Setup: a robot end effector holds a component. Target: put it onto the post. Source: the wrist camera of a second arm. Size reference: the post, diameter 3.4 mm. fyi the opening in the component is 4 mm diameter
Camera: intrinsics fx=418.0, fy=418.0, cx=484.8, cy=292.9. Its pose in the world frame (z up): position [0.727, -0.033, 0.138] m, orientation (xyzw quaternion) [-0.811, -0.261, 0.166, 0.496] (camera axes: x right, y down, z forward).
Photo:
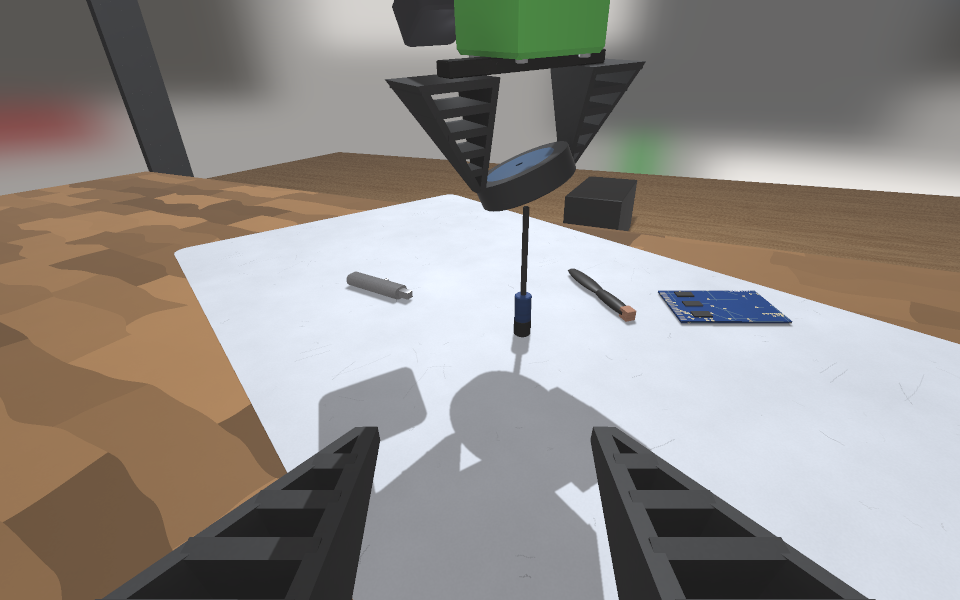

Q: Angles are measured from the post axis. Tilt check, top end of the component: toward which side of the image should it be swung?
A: Right
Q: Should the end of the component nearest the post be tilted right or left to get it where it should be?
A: left
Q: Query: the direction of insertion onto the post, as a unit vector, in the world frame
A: [0.00, 0.00, -1.00]
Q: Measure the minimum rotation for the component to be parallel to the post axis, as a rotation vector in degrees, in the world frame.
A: [-14, 19, 0]
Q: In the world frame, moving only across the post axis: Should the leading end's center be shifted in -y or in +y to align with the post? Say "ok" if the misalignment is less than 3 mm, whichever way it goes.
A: ok
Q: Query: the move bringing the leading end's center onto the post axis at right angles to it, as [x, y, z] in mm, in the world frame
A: [-1.3, 0.4, 0.0]
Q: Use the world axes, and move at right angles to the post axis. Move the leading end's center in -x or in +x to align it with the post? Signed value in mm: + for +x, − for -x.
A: -1.3
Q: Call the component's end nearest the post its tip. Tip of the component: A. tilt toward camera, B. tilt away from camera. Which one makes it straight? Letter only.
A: A
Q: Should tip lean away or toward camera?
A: toward
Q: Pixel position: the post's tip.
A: (526, 206)
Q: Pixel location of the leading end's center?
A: (528, 188)
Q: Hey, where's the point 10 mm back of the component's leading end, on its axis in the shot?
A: (521, 169)
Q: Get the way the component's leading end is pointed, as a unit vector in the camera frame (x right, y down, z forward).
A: [0.41, 0.81, 0.42]
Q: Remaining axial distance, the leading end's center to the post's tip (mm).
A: 10.0 mm
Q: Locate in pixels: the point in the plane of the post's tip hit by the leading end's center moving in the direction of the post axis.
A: (528, 207)
